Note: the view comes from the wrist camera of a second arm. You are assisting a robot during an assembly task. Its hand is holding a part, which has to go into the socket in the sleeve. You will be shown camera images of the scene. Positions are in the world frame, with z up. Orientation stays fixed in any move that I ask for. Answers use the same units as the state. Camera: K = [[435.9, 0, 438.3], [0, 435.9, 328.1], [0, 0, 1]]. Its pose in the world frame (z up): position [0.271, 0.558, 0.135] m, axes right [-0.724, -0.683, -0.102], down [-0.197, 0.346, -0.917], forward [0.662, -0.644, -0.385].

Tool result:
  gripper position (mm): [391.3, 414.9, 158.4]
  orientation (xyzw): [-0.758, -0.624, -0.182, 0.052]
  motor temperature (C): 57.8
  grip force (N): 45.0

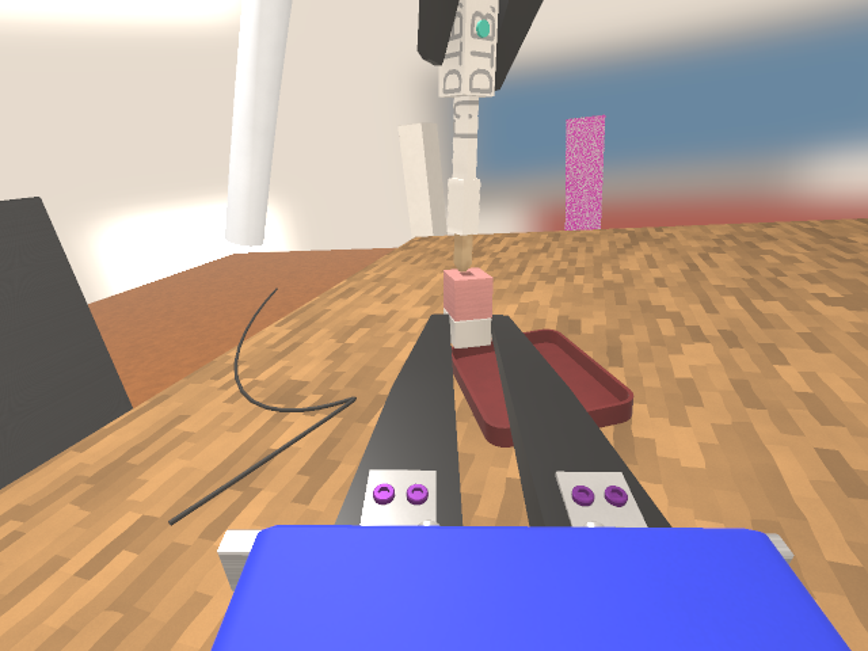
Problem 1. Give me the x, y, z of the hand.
[391.3, 414.9, 158.4]
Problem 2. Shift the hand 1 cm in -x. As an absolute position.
[381.3, 414.9, 158.4]
